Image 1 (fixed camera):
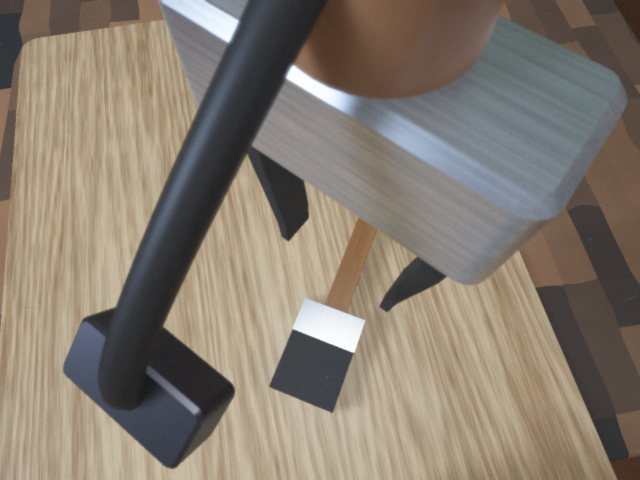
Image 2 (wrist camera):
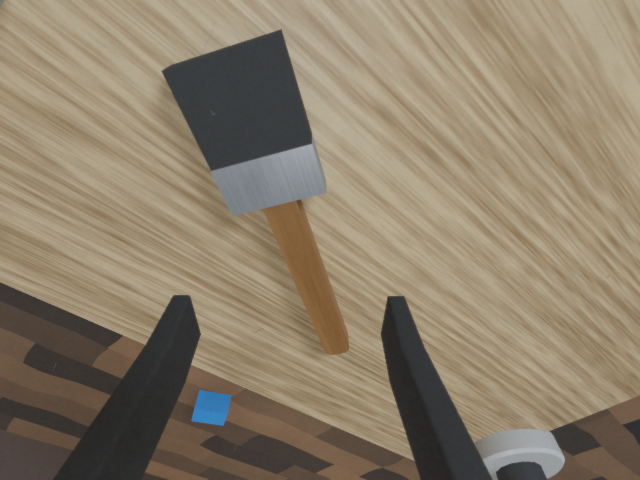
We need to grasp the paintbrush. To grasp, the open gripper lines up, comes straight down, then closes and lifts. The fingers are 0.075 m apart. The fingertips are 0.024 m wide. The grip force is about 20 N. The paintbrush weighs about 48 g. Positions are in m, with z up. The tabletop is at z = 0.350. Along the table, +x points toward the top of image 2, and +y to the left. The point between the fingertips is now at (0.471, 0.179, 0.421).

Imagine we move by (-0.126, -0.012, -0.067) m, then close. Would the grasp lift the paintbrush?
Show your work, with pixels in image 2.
Open fingertips: (269, 359) and (368, 359)
Their height above the table: 0.004 m
Way in: clear.
Between the pads: nothing. They close 0.006 m to the side of it.
Answer: No.

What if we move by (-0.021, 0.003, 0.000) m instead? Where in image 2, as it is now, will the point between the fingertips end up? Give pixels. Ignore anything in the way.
(285, 348)

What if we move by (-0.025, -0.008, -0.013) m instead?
(310, 331)
